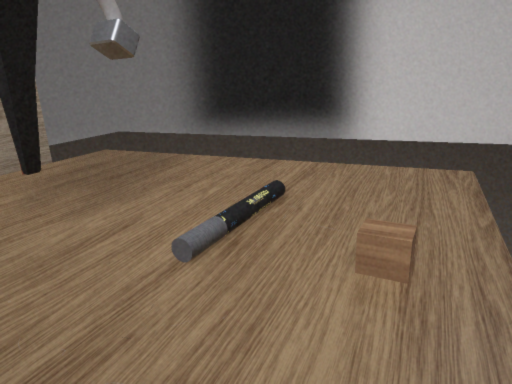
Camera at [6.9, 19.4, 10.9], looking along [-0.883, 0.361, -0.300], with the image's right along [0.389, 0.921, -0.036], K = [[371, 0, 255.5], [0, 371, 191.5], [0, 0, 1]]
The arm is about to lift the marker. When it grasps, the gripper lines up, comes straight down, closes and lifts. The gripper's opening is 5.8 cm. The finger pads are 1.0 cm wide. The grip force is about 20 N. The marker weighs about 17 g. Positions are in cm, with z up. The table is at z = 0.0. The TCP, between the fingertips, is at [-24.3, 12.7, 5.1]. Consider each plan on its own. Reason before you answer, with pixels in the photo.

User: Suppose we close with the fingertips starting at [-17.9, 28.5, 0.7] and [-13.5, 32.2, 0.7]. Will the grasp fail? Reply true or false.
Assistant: Open fingertips: [243, 216] and [316, 227]
Their height above the table: 0.7 cm
Way in: a finger hits the marker at [234, 206].
Answer: true

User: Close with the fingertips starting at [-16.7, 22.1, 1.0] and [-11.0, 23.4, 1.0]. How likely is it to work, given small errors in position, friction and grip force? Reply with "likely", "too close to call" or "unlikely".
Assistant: Open fingertips: [161, 234] and [202, 268]
Their height above the table: 1.0 cm
Way in: clear.
The fingers overlap it by 0.6 cm from their tips.
They meet a corner or a slope.
That's too steep for friction to hold.
Answer: unlikely

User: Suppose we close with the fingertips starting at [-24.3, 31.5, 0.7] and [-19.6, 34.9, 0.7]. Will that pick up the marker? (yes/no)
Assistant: Open fingertips: [248, 189] and [305, 197]
Their height above the table: 0.7 cm
Way in: clear.
The fingers overlap it by 0.9 cm from their tips.
Width at the pads: 1.5 cm
Once gripped, the pads press on it head-on.
Weight: about 17 g
Center of mass: [239, 213], 6.0 cm horizontally from the middle of where it's gripped
The pads can hold that.
Answer: yes

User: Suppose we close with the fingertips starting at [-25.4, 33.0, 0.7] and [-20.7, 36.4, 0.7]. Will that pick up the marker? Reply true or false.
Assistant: Open fingertips: [259, 183] and [314, 191]
Their height above the table: 0.7 cm
Way in: clear.
Between the pads: nothing. They close 0.3 cm to the side of it.
Answer: false

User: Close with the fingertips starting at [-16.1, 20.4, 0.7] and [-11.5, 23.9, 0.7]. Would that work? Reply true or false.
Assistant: Open fingertips: [135, 246] and [208, 265]
Their height above the table: 0.7 cm
Way in: clear.
Between the pads: nothing. They close 0.2 cm to the side of it.
Answer: false
